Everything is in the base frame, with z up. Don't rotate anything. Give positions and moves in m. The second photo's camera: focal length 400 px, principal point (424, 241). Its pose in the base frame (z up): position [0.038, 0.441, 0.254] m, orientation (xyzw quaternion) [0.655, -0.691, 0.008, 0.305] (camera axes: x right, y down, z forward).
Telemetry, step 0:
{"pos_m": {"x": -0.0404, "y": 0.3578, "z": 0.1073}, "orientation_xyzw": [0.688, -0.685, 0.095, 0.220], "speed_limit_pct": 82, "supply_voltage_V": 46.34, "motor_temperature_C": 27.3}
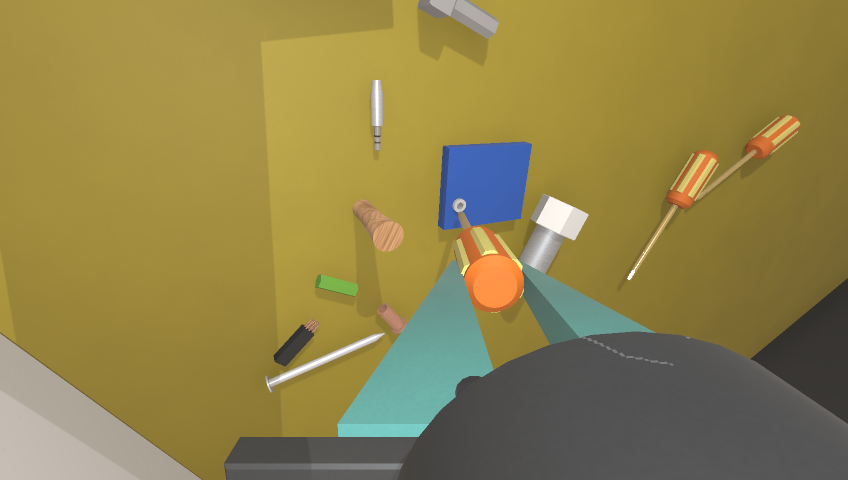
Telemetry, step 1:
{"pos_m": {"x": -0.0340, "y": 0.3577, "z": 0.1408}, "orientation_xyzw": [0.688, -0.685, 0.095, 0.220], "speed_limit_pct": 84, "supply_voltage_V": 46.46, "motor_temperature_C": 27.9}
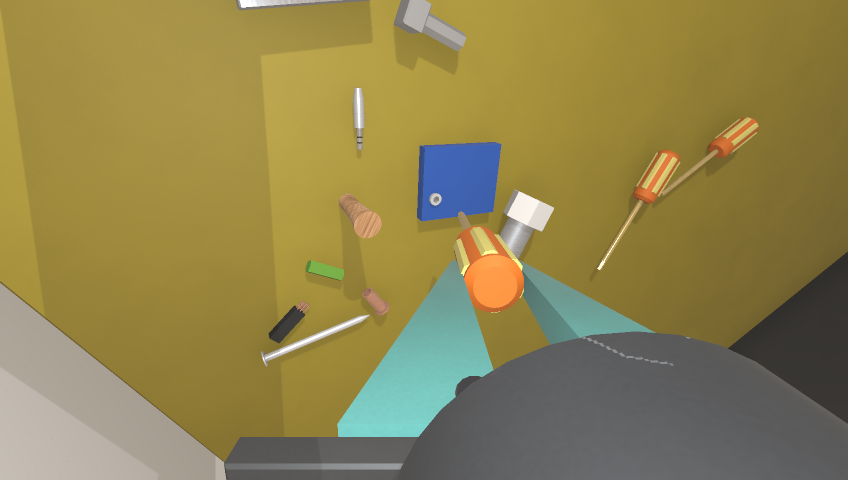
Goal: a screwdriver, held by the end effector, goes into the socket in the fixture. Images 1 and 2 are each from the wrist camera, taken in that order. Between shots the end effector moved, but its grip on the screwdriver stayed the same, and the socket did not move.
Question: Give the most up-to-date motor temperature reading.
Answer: 27.9 C

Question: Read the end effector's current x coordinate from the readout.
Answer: -0.0340

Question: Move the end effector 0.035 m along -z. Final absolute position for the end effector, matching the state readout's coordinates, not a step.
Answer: {"x": -0.0340, "y": 0.3577, "z": 0.1058}
